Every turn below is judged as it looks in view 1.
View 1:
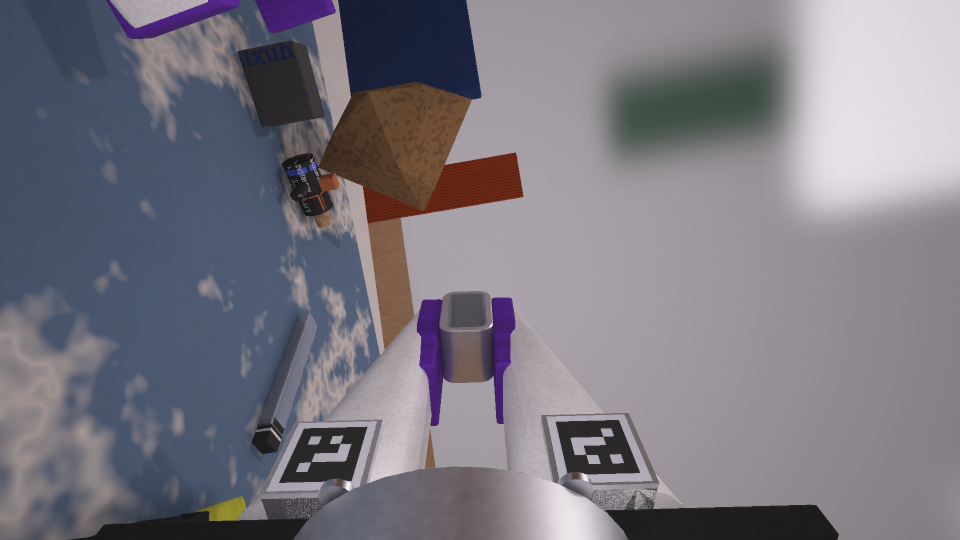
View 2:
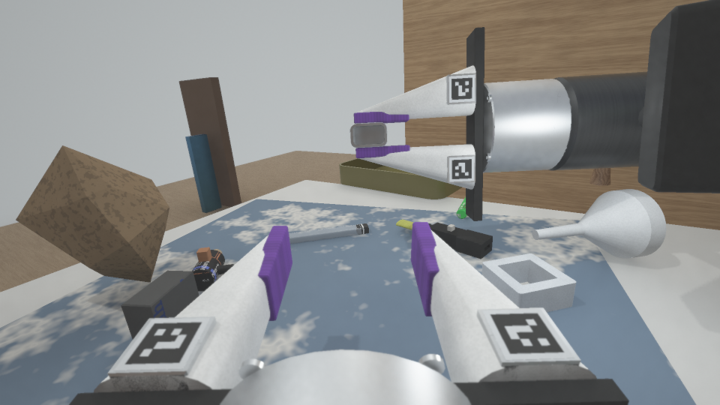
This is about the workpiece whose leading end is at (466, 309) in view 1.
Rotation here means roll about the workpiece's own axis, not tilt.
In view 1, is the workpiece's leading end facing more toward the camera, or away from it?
Toward
